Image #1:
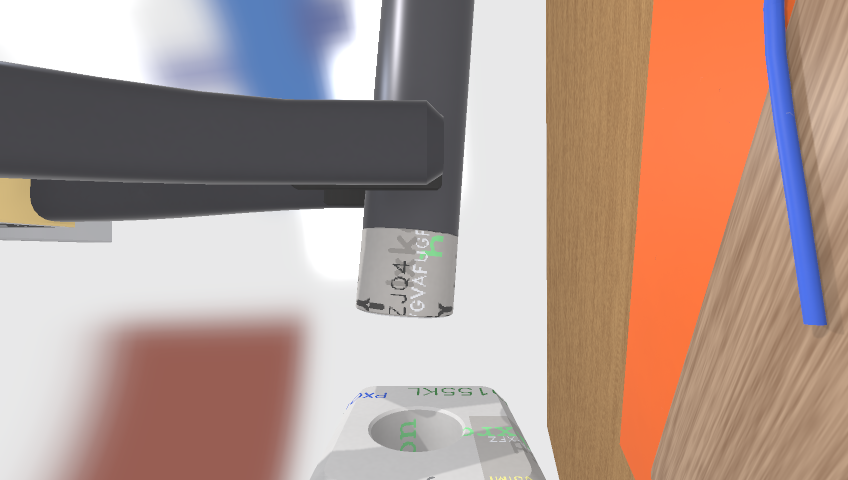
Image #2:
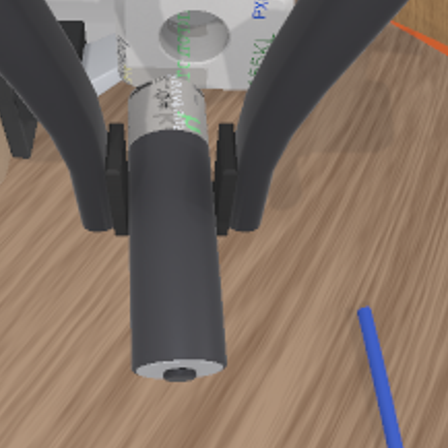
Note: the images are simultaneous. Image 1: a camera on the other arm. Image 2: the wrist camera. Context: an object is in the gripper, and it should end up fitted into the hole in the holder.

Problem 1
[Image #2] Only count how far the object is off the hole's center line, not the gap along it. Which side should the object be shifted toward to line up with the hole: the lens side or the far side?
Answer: the far side
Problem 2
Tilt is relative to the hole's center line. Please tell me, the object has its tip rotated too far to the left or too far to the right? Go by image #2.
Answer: Too far to the left.
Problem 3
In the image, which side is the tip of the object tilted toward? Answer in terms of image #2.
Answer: Left
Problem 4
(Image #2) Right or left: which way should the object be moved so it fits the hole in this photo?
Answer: right
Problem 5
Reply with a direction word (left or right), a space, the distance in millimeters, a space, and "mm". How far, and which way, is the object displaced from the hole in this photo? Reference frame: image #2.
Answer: left 6 mm
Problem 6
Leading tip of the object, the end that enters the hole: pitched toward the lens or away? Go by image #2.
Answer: Toward the lens
